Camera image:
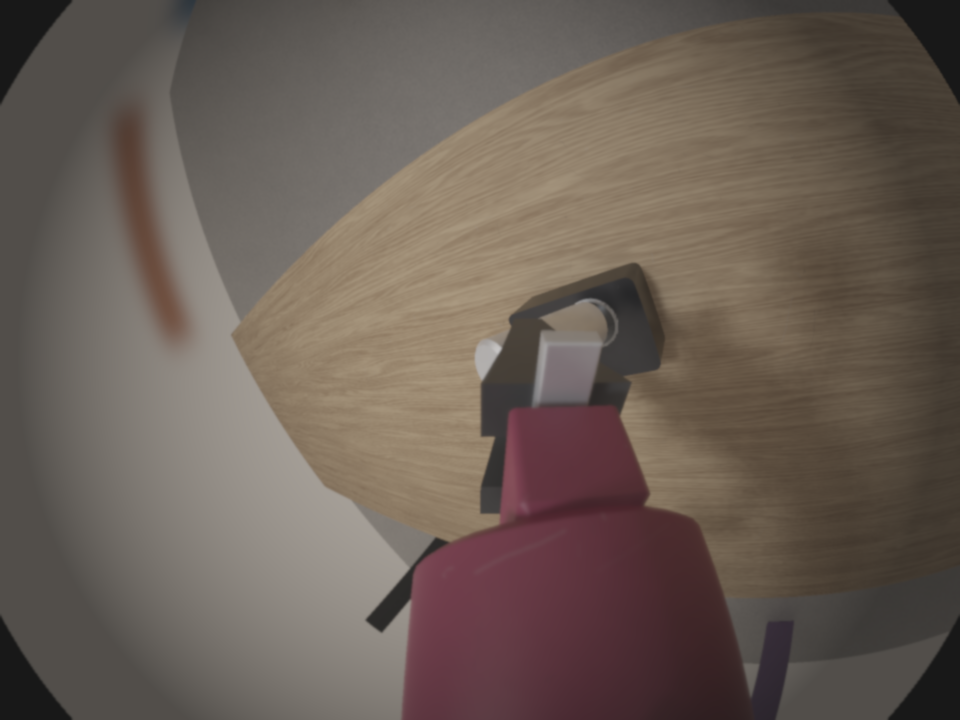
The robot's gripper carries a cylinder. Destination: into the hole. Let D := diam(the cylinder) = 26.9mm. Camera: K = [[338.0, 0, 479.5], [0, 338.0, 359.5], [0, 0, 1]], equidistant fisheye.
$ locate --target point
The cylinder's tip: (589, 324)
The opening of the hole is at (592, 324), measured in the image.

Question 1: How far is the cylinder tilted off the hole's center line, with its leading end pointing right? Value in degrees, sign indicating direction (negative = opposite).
21
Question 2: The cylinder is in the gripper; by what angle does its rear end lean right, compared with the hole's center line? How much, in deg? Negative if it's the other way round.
-21
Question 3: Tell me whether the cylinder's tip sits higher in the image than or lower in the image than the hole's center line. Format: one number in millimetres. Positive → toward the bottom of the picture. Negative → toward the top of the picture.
-6
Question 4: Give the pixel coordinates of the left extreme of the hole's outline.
(570, 318)
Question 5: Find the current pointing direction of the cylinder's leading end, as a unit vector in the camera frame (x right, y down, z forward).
[0.80, -0.34, 0.50]
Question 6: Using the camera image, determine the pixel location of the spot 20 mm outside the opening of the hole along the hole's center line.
(583, 339)
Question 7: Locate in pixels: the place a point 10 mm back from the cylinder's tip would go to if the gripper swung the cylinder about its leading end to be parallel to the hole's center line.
(584, 331)
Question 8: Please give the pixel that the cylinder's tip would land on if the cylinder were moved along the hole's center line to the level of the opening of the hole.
(594, 316)
